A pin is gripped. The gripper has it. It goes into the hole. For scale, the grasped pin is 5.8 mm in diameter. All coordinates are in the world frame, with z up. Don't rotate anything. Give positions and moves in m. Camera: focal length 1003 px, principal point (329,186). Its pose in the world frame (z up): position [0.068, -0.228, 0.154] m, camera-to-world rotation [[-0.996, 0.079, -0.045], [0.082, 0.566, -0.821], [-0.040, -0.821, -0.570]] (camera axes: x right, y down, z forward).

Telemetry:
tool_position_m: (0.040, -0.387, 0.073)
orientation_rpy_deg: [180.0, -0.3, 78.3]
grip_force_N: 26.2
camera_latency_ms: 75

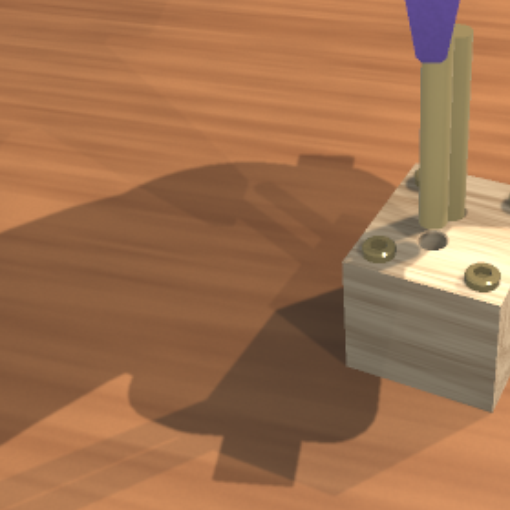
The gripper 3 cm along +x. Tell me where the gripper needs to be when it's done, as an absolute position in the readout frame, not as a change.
(0.070, -0.387, 0.073)

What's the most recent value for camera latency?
75 ms

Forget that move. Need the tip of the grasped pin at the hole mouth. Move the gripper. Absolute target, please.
(0.040, -0.387, 0.068)
